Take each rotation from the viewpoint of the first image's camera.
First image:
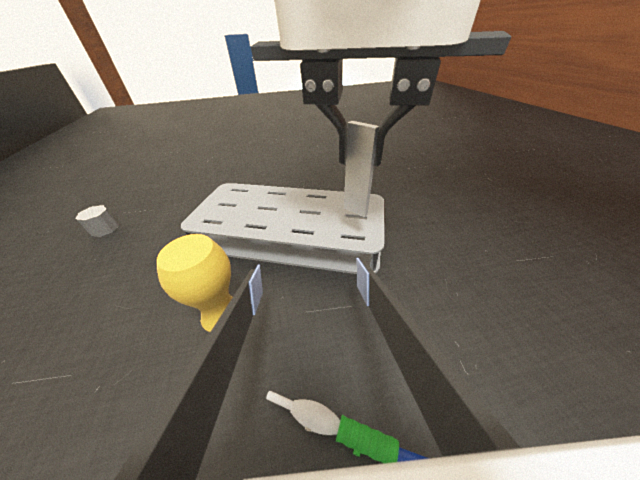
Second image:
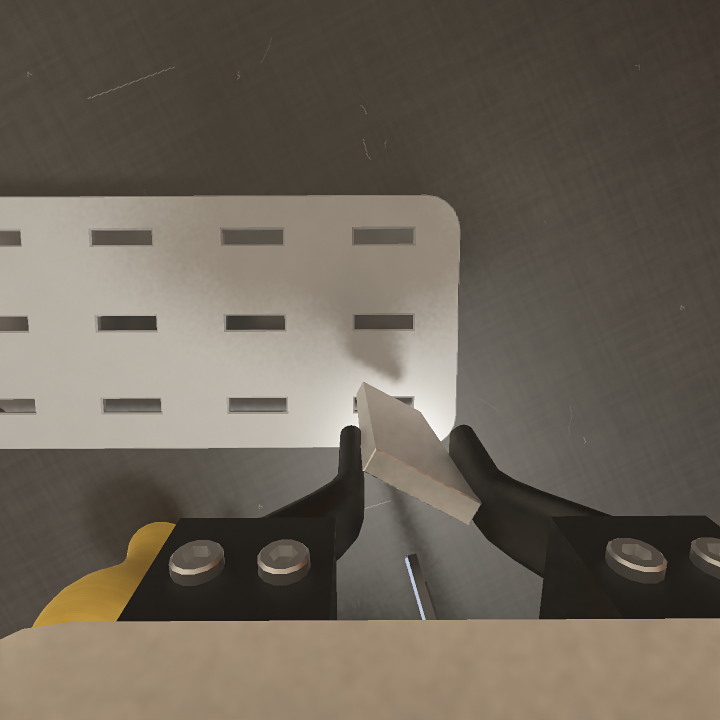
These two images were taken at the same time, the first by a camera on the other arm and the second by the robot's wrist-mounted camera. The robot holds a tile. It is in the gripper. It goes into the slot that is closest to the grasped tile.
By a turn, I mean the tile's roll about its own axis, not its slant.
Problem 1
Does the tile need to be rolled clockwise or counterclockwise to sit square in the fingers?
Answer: Counterclockwise
